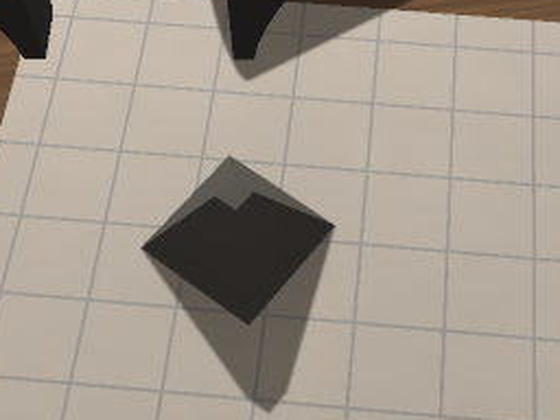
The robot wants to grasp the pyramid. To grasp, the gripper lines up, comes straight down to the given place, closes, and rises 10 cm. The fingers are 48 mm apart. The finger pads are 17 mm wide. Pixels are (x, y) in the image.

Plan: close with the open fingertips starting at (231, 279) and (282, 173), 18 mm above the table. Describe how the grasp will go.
It slips out of the fingers as they lift.
